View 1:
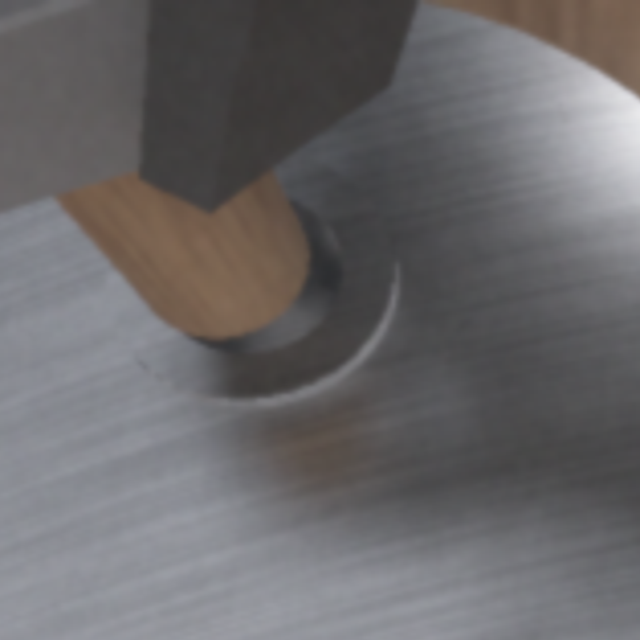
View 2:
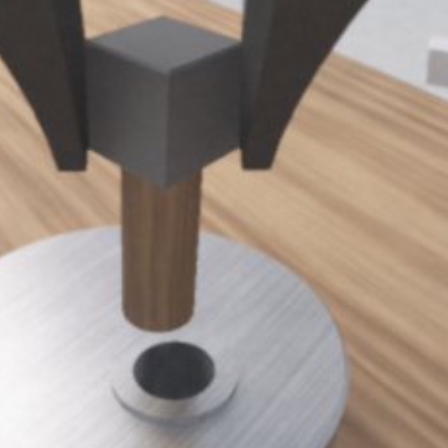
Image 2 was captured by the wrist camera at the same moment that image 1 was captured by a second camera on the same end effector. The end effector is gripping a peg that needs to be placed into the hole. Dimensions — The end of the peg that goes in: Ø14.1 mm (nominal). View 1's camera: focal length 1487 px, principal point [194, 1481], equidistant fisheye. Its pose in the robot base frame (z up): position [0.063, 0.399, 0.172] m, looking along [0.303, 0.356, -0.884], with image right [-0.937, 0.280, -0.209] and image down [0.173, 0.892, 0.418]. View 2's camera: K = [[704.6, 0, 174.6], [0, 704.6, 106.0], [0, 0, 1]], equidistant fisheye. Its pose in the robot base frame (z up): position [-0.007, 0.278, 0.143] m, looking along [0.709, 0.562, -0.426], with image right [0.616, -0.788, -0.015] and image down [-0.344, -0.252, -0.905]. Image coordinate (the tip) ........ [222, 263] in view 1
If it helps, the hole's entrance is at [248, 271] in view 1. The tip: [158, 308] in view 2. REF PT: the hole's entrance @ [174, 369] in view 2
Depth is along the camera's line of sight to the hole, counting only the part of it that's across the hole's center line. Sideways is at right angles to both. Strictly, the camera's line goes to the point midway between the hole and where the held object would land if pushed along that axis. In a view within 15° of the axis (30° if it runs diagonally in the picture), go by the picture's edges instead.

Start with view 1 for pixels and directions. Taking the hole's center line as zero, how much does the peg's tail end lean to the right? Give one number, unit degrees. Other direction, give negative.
-1

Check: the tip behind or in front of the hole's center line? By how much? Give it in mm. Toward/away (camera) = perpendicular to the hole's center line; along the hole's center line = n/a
in front, 4 mm

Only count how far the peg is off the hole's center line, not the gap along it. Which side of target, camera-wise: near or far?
Near.

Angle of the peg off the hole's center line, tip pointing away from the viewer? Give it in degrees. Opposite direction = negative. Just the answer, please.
-3

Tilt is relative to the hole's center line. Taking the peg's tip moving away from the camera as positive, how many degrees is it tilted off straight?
-3°

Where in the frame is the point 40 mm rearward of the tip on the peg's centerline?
[61, 33]

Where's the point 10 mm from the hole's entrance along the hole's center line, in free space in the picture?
[226, 233]

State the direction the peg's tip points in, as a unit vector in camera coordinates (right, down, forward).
[0.24, -0.39, 0.89]

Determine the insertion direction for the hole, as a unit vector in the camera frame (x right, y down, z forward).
[0.21, -0.42, 0.88]

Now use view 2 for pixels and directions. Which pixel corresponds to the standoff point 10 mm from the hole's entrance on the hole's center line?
[173, 334]

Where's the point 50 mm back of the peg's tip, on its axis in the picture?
[164, 71]

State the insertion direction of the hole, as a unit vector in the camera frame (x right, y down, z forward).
[0.01, 0.90, 0.43]

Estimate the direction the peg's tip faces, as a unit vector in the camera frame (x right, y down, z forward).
[-0.03, 0.90, 0.43]

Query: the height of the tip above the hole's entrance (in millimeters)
14 mm

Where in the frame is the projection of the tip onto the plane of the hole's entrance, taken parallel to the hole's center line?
[160, 357]

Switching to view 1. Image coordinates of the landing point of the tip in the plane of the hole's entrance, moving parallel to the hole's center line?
[252, 314]

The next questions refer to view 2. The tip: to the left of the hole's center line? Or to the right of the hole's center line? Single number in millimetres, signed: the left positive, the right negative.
3
